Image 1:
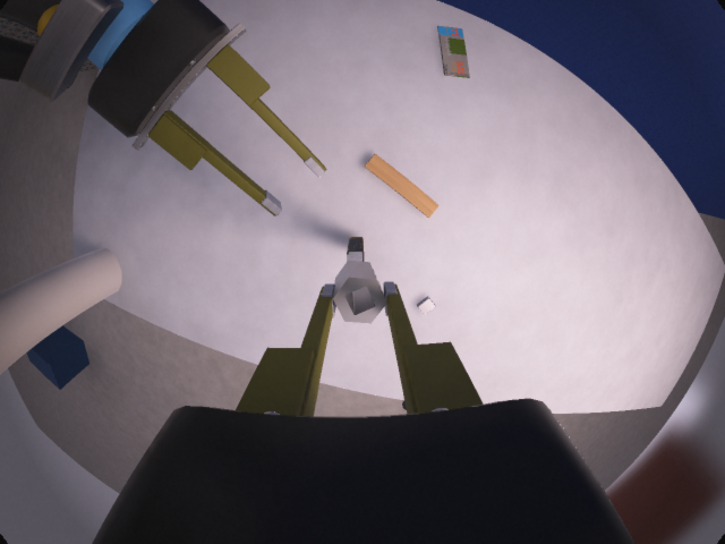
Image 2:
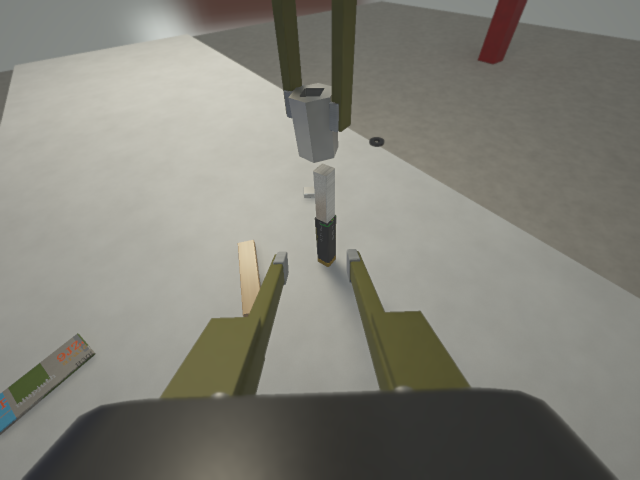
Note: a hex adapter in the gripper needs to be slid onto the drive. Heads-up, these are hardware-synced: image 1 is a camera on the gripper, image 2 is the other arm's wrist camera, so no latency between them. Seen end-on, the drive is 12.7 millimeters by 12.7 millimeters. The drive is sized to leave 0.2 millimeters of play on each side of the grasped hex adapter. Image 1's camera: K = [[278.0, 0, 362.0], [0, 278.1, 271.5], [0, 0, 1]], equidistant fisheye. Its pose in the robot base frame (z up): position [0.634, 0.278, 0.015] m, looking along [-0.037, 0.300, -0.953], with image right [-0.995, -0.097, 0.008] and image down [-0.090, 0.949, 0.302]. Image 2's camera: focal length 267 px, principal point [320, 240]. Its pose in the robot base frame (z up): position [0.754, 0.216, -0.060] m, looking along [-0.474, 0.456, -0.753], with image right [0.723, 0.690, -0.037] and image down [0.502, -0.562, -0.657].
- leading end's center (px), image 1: [357, 279]
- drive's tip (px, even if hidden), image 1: [354, 275]
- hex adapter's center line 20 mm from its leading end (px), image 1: [358, 289]
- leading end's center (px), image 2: [318, 151]
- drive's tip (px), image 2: [324, 169]
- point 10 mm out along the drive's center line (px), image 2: [323, 158]
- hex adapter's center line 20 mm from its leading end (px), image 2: [315, 124]
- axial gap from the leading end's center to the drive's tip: 0.0158 m
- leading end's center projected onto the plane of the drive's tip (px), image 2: [319, 170]
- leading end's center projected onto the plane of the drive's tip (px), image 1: [357, 272]
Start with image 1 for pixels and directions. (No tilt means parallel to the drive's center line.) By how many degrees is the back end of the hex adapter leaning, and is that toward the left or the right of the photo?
3°, toward the right.
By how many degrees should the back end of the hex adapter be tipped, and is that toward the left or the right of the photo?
3°, toward the left.
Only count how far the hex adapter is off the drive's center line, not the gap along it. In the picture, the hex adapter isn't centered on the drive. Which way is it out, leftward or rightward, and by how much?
Rightward, 2.0 mm
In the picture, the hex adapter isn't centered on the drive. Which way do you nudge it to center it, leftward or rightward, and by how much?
Leftward, 2.0 mm
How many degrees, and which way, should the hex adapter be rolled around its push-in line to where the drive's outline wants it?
22° clockwise.
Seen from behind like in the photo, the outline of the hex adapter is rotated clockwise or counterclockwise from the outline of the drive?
counterclockwise
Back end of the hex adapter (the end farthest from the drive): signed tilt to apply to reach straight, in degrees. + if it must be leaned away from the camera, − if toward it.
2°
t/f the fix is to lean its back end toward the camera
false
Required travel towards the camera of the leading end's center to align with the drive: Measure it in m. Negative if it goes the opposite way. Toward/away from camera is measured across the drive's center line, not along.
-0.0027
